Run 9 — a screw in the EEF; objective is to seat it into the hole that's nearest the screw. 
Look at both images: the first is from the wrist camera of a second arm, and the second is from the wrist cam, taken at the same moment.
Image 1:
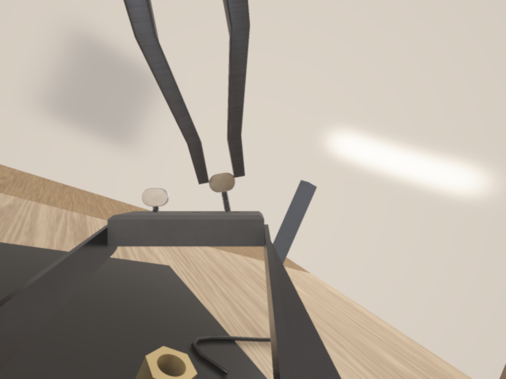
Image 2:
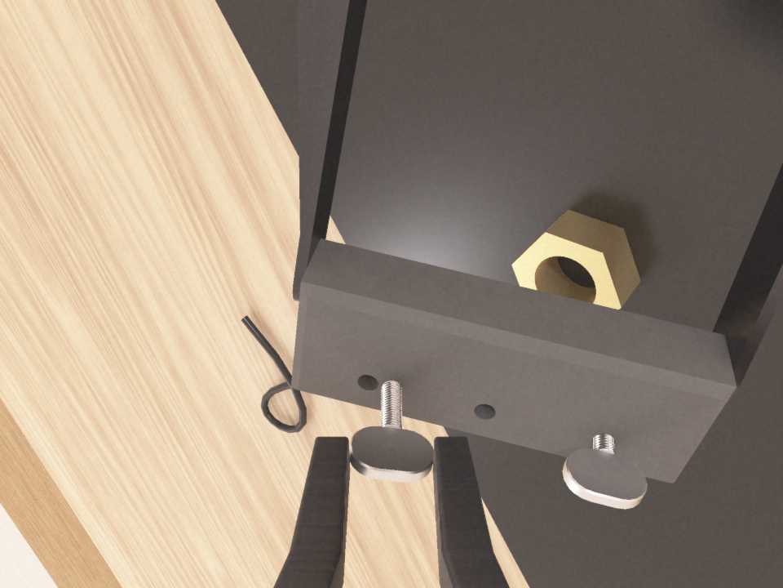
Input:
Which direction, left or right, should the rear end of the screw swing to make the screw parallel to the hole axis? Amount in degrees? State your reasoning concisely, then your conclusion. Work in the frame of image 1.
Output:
Tip at (227, 211)
20 mm back along its center line: (221, 177)
If it were straight, that would be at (227, 176)
The difference has a component of 6.3 px left
At about 1.74 px/mm, that's 6.3 / 1.74 = 3.6 mm
Its rear end leans asin(3.6 / 20) = 10° that way, so its tip points right
So: Right, 10°
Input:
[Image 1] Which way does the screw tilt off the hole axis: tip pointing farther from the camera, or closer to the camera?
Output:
Farther
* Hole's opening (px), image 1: (236, 212)
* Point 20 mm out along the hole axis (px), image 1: (236, 177)
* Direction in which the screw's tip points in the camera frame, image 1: [0.17, 0.98, 0.10]
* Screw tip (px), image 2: (391, 387)
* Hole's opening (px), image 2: (368, 382)
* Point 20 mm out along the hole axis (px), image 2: (344, 463)
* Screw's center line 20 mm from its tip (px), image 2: (391, 465)
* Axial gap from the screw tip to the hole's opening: 0.5 mm
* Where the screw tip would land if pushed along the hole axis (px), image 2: (391, 385)
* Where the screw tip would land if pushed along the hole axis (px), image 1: (227, 212)
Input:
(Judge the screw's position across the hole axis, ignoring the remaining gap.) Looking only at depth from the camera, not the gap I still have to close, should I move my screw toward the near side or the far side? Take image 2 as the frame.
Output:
Toward the far side.
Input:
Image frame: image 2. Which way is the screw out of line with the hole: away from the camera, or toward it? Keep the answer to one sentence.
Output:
It is out of line toward the camera.
